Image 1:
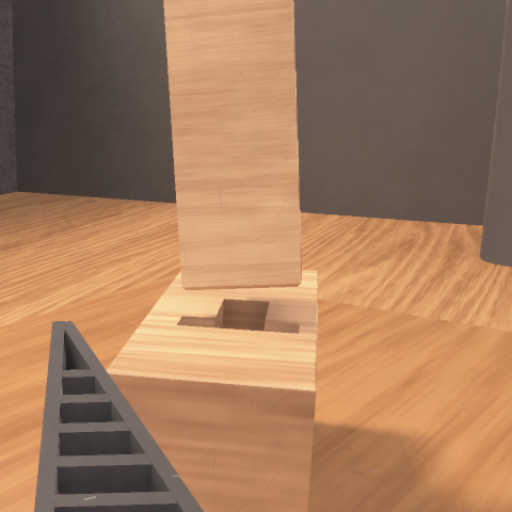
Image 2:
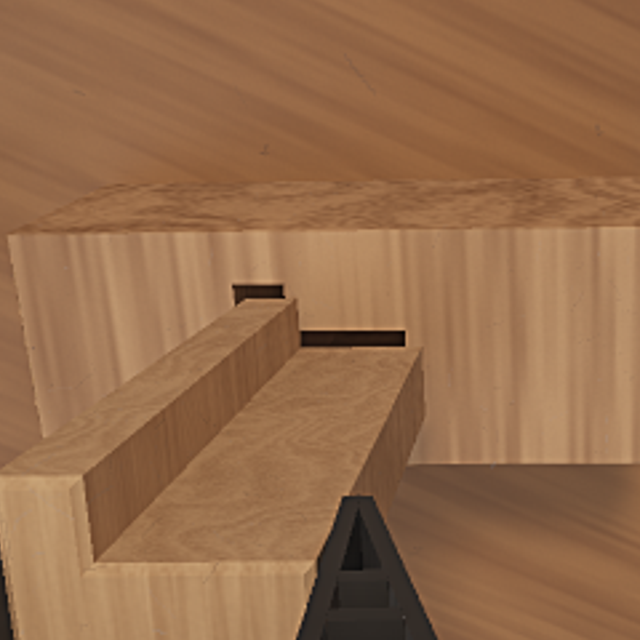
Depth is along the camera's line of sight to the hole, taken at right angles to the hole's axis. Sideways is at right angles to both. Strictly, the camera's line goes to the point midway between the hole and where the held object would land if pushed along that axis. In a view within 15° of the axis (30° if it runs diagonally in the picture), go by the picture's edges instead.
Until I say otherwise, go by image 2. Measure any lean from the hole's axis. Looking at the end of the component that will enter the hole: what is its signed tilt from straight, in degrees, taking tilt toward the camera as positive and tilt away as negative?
-5.1°
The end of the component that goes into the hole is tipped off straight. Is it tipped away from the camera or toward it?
away
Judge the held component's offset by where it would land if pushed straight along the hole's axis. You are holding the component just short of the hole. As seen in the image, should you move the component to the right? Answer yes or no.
No
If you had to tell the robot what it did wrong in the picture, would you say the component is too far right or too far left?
I'd say it's too far right.
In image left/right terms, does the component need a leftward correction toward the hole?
Yes
